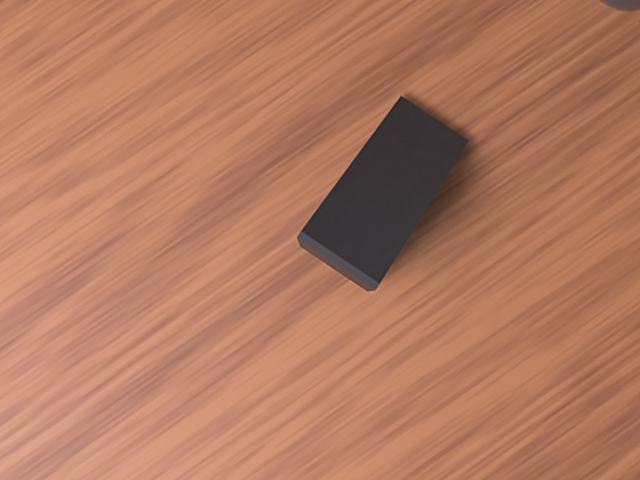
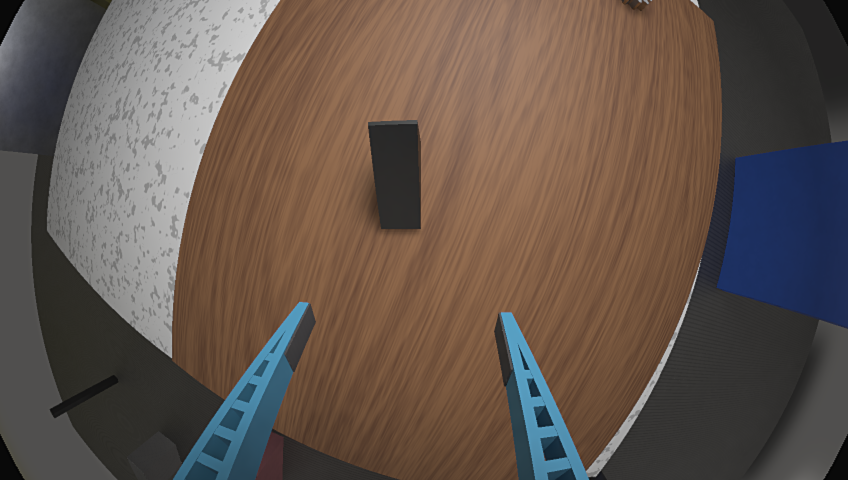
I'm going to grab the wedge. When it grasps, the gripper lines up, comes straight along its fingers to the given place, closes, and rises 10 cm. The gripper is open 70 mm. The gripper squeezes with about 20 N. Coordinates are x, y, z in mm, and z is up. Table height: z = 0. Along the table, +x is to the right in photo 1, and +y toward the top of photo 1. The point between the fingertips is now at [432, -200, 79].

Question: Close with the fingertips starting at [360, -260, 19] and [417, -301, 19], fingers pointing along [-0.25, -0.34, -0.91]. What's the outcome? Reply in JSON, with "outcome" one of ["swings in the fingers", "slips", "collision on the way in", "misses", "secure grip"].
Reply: {"outcome": "secure grip"}
